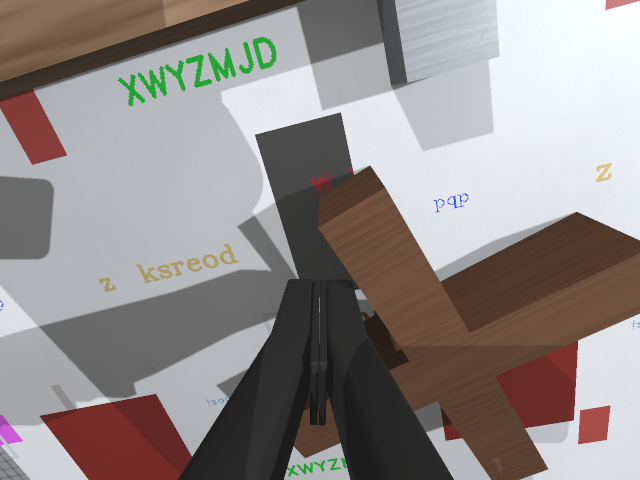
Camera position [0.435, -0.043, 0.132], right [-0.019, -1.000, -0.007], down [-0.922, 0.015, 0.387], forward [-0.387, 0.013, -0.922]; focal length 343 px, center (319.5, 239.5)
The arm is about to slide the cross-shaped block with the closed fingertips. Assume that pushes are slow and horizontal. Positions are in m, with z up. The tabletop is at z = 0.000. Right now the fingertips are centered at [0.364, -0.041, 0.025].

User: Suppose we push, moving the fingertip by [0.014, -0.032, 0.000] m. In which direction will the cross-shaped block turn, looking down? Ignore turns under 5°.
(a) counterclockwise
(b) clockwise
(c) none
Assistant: b
